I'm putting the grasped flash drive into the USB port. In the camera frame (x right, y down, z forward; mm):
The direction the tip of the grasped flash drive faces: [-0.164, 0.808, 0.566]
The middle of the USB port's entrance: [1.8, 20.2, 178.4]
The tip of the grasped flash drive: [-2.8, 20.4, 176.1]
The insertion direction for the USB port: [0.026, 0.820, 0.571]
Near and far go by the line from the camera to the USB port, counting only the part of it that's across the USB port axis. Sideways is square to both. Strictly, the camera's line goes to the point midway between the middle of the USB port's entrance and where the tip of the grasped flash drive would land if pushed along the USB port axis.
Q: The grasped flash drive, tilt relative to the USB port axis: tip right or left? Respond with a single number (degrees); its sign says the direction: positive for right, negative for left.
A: -10.9
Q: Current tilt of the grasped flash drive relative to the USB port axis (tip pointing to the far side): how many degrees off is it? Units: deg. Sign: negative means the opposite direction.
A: +0.4
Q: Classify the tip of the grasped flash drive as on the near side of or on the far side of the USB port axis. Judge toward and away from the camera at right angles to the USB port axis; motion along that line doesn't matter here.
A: Near side
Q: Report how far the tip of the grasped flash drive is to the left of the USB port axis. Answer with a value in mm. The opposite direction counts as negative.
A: +4.7
